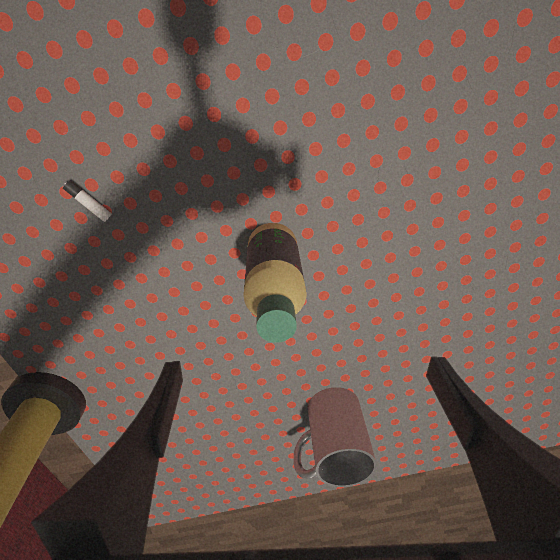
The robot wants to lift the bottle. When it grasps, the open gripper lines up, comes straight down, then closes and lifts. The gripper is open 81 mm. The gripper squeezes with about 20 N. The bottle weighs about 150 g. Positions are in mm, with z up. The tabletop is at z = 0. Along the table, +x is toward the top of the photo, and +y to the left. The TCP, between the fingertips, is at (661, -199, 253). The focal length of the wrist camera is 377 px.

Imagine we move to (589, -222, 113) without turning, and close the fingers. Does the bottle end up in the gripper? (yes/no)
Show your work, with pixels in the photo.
Open fingertips: (261, 309) and (369, 308)
Their height above the table: 113 mm
Way in: a finger hits the bottle at (260, 331).
Answer: no
